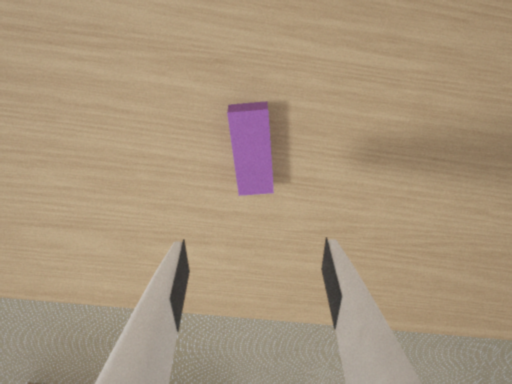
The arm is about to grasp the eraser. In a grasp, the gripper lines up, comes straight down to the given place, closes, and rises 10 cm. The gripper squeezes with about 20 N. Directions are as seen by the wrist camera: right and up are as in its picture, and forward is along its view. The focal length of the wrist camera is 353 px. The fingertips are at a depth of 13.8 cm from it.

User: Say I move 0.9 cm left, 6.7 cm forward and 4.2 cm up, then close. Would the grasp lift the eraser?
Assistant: Yes.
